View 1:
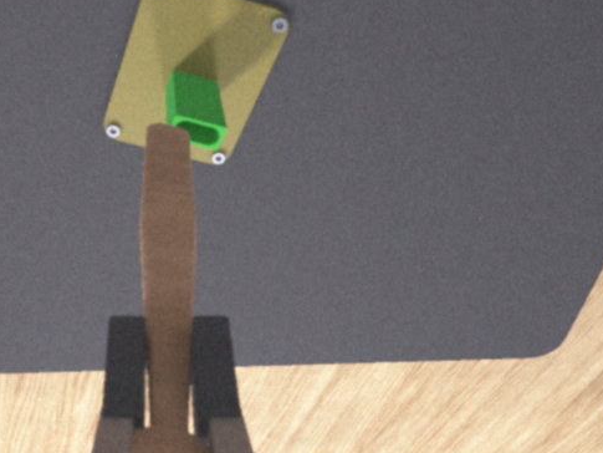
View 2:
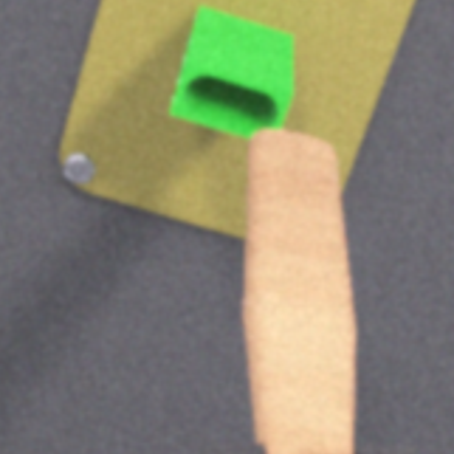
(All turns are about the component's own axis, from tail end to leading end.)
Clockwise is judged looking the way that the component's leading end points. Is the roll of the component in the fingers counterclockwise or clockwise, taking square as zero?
Clockwise

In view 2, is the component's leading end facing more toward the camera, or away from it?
Away

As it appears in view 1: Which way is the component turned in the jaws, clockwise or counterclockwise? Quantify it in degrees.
Clockwise, 13°

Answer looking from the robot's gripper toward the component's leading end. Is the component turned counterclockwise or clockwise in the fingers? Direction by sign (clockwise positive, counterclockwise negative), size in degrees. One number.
13
